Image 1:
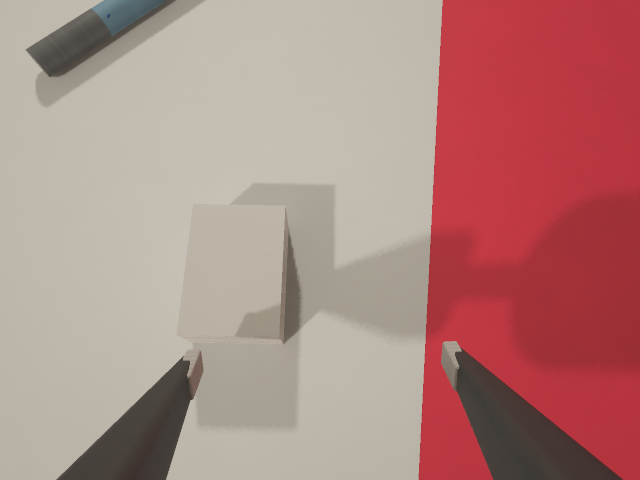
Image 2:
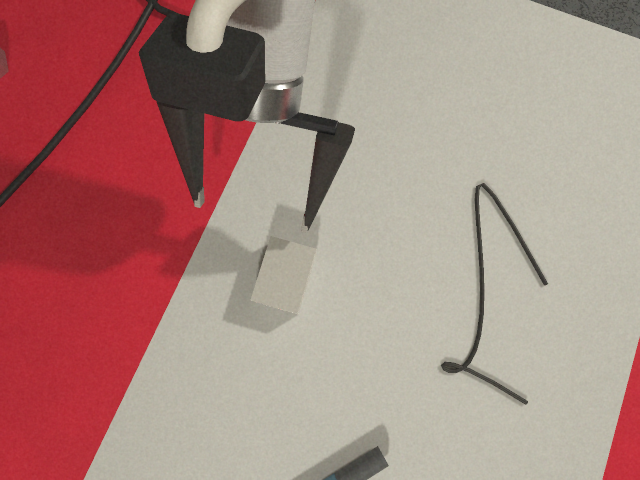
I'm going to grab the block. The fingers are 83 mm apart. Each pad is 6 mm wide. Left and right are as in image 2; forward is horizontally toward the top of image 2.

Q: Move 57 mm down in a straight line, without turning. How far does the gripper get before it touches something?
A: About 36 mm
